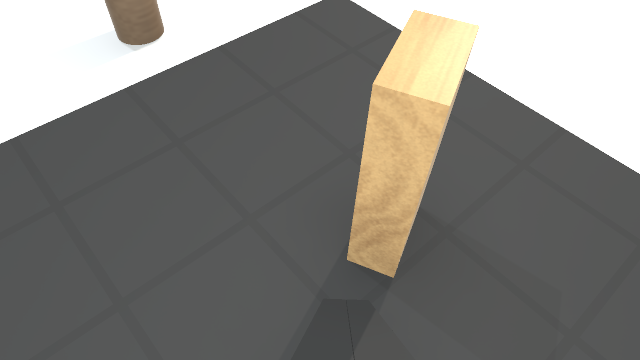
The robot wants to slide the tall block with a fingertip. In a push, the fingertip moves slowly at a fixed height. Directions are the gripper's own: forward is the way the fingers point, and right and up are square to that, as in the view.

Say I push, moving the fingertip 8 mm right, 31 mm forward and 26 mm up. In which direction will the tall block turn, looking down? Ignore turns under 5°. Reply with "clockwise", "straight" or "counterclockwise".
clockwise
